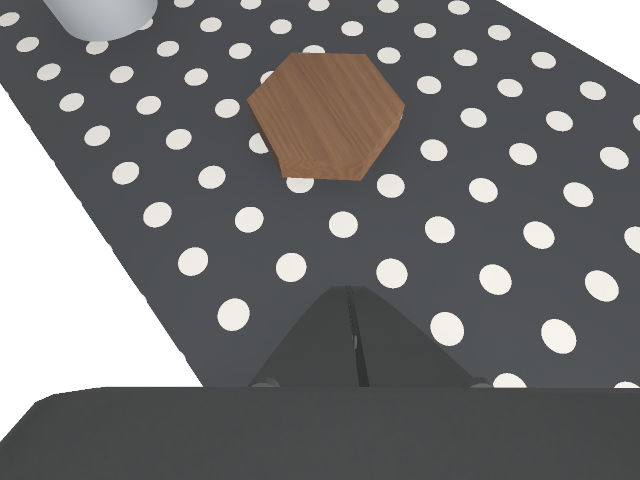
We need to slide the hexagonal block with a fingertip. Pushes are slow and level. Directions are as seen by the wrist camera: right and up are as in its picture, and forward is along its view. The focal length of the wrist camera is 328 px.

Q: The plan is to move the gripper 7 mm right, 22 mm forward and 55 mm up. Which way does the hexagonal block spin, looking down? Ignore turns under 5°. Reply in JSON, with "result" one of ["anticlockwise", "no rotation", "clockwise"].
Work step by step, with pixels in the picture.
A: The push goes from (347, 291) to (360, 140).
In the picture, it goes mostly up.
The center of mass is at (325, 114).
The push's line passes right of the center of mass.
Pushing up, right of the center of mass, turns it counterclockwise.
Answer: {"result": "anticlockwise"}
